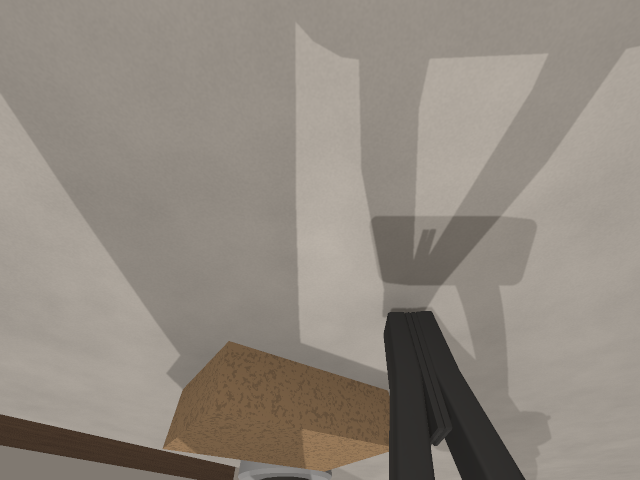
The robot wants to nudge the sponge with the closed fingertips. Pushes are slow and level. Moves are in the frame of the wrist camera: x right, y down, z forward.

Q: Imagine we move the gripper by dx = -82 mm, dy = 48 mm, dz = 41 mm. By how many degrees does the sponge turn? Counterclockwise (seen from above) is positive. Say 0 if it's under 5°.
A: 36

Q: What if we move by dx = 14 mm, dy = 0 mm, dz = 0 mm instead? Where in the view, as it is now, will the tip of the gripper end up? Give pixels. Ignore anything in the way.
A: (439, 323)

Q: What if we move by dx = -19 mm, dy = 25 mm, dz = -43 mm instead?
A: (383, 467)
